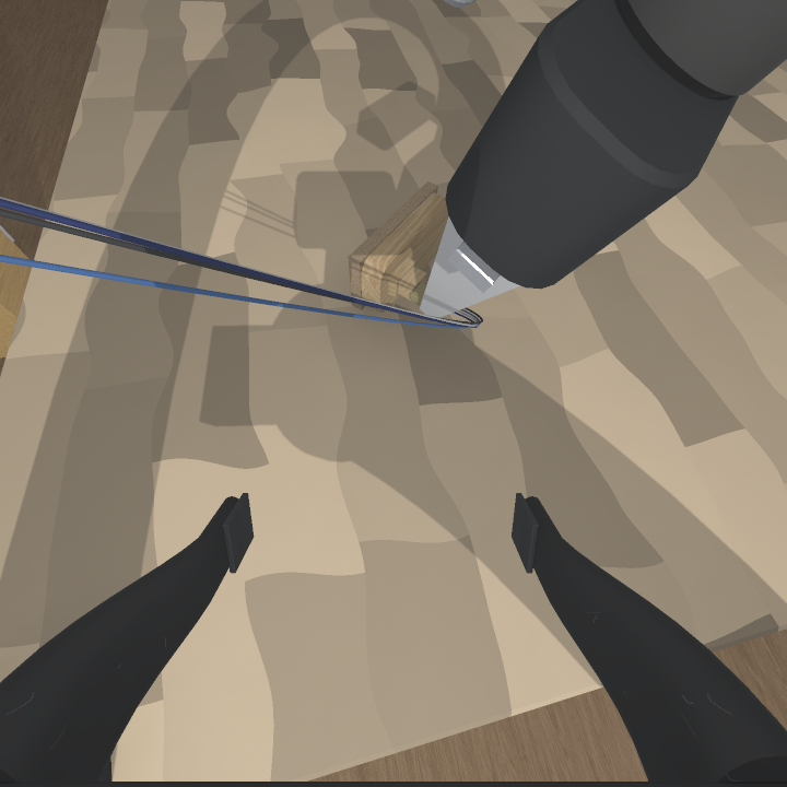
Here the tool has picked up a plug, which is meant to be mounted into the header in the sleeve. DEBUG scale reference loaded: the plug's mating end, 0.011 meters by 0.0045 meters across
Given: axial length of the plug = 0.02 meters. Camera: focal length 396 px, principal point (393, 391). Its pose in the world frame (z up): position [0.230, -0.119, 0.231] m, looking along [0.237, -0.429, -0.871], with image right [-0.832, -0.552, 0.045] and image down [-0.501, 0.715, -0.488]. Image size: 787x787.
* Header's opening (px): (418, 286)
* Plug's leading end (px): (415, 291)
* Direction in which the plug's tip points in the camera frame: [-0.82, -0.44, 0.37]
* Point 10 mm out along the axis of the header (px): (433, 294)
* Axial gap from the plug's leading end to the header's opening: 0.0012 m
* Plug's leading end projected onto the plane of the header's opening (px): (413, 290)
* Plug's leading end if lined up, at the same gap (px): (420, 287)
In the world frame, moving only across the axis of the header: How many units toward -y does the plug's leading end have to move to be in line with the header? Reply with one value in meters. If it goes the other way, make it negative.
0.0057
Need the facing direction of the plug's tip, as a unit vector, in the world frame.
[0.99, -0.02, -0.14]
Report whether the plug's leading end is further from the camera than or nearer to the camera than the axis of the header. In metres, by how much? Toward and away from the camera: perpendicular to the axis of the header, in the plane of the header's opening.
0.0051 m nearer
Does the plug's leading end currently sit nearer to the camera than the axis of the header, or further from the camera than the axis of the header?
Nearer
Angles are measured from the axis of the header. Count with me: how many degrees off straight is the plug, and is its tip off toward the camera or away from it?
7 degrees, away from the camera.
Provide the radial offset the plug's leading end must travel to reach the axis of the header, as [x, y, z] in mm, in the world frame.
[0.0, -5.7, -1.8]
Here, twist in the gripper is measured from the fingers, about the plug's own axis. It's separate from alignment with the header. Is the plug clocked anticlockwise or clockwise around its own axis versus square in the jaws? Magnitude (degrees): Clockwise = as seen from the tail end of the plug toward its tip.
0°
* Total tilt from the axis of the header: 8°
